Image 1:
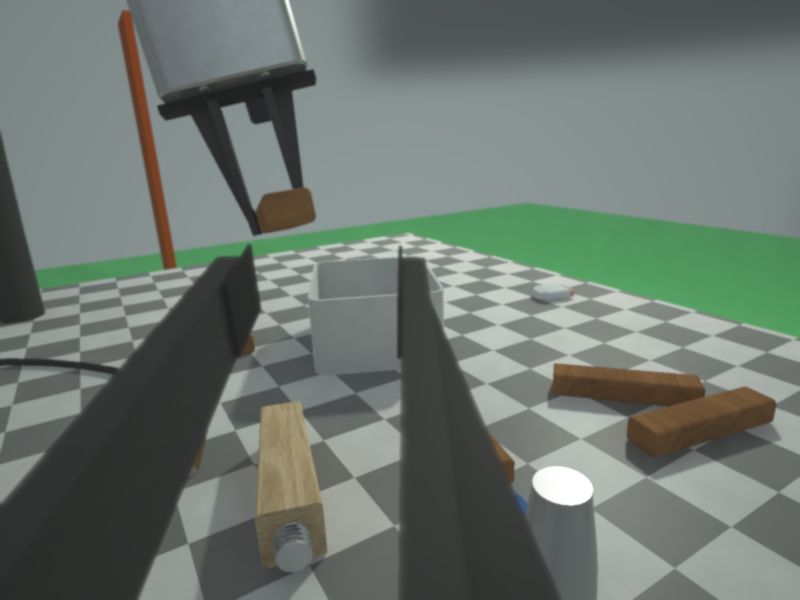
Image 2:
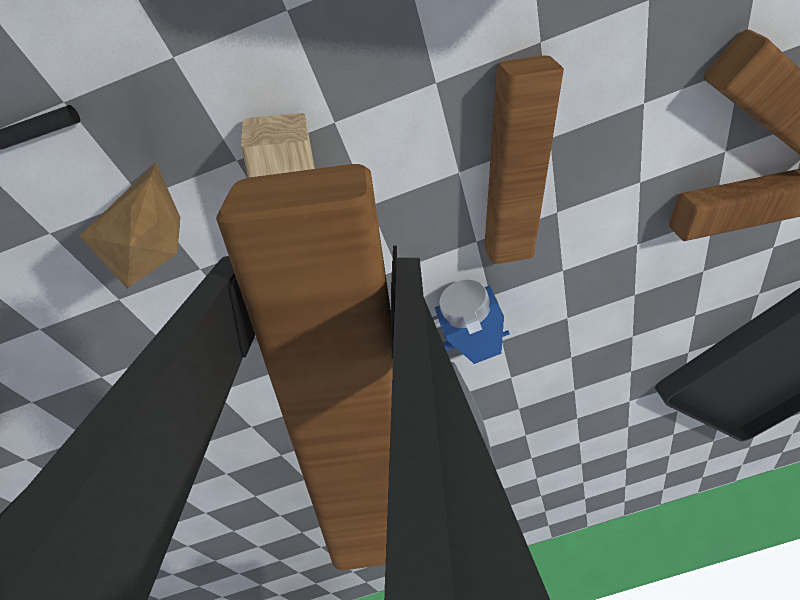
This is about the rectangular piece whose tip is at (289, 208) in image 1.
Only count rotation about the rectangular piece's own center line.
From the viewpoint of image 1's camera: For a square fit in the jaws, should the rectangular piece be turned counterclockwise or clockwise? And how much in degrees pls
5° counterclockwise

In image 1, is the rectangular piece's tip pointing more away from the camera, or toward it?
Toward

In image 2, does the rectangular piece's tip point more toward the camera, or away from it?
Away

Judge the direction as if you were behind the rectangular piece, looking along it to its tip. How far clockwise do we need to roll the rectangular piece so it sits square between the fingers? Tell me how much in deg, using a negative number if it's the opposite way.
5

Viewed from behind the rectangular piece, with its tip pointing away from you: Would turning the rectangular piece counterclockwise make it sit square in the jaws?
No
